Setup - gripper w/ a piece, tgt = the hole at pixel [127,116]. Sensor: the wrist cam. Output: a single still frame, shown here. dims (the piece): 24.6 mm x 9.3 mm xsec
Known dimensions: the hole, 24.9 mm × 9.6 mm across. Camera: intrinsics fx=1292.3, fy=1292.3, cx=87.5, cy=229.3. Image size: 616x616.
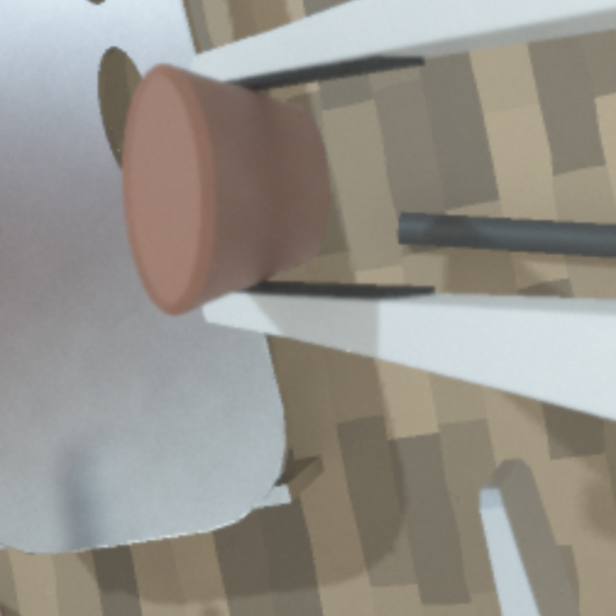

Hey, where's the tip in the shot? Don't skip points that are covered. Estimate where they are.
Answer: (300, 184)
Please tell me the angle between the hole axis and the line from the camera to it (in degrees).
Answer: 22
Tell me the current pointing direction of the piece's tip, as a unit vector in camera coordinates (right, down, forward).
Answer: [0.31, -0.04, 0.95]
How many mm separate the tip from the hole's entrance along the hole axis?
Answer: 9 mm
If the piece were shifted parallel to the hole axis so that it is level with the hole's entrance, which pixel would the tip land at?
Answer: (313, 183)
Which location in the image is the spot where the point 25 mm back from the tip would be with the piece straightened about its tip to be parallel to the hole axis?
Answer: (256, 185)
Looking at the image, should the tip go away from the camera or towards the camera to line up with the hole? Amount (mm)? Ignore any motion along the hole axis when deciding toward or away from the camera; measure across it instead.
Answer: 33 mm away
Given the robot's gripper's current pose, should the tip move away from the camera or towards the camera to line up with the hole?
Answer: Away
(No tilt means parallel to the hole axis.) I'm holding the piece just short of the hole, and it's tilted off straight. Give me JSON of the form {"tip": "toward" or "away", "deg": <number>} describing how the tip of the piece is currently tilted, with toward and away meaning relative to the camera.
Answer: {"tip": "away", "deg": 5}
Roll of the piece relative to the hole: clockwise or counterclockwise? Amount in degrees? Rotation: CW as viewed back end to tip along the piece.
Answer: 11° clockwise
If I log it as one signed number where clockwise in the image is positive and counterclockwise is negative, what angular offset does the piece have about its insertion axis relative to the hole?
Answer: 11°
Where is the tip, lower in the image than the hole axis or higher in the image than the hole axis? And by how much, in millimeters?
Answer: 10 mm lower
